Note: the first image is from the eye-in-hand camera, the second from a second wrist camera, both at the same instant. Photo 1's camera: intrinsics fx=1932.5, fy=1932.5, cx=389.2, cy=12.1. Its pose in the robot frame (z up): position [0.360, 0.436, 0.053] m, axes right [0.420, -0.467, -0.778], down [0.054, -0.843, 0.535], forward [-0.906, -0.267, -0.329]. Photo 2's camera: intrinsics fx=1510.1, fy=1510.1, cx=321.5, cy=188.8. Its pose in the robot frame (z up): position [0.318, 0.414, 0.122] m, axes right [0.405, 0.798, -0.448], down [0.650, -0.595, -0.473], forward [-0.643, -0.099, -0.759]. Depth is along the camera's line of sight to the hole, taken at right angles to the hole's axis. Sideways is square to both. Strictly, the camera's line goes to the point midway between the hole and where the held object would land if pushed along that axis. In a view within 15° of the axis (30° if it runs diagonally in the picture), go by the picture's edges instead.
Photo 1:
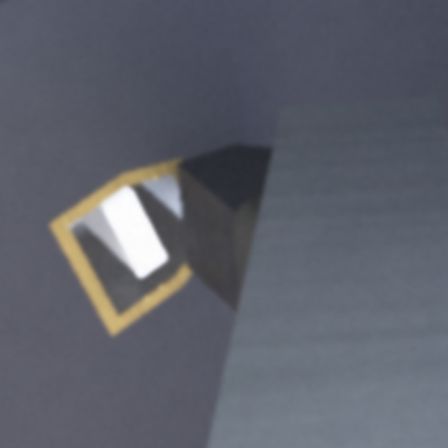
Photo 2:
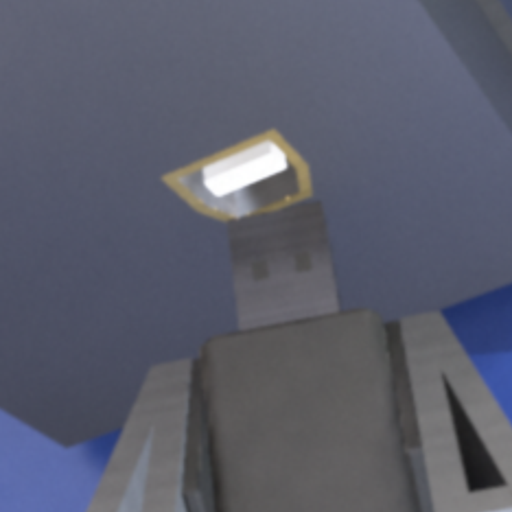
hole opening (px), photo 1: [141, 239]
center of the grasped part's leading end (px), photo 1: [227, 197]
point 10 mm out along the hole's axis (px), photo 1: [211, 303]
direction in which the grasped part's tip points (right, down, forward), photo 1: [-0.55, -0.32, 0.78]
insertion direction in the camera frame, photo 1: [-0.55, -0.32, 0.78]
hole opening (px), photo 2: [246, 182]
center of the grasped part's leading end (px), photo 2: [280, 232]
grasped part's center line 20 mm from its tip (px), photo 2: [311, 446]
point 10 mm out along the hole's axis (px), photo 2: [259, 285]
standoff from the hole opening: 0.14 cm
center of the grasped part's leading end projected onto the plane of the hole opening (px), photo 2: [278, 218]
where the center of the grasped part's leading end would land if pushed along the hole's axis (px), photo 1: [217, 189]
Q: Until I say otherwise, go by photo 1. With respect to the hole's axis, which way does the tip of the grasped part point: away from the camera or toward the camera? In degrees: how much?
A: 0°
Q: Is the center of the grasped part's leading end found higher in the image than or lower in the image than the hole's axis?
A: higher
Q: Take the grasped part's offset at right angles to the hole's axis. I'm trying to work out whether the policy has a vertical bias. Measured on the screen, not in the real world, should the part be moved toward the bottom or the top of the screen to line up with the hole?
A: Bottom
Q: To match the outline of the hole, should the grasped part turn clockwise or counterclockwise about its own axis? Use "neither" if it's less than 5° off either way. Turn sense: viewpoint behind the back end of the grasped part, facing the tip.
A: counterclockwise
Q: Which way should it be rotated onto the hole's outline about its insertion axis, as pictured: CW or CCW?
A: CCW
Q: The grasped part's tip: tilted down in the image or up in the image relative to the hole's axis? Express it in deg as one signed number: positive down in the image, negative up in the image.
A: 0
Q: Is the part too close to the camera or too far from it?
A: Too far
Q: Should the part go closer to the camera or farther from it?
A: Closer
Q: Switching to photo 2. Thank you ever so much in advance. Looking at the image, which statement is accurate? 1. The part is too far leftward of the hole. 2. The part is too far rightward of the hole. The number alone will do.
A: 2
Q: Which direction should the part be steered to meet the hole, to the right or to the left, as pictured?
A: It should be steered to the left.
